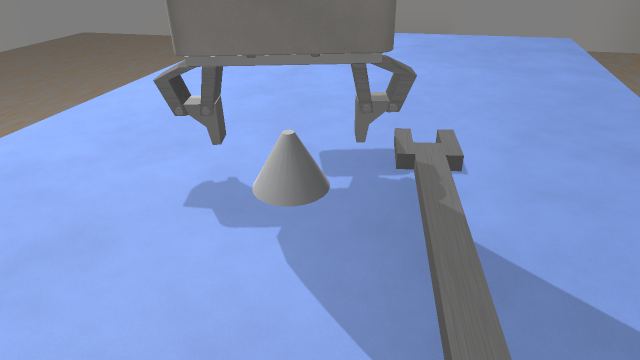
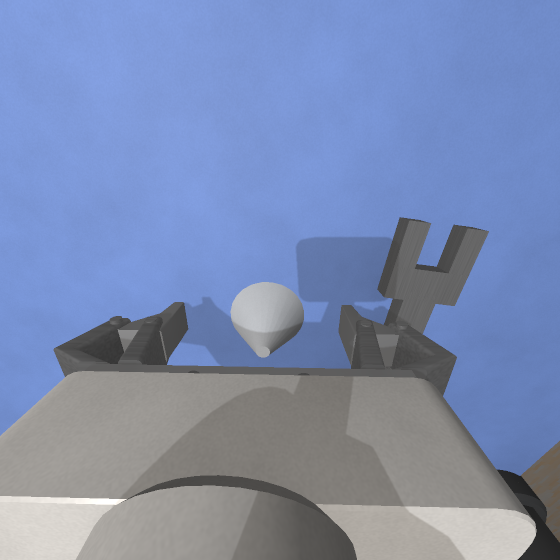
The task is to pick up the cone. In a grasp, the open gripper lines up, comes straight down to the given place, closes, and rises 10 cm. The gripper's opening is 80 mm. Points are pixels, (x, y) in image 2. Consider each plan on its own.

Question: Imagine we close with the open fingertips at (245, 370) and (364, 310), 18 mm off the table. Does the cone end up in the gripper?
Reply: No.

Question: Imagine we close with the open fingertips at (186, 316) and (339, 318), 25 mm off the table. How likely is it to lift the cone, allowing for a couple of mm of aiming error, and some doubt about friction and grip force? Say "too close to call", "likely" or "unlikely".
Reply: unlikely
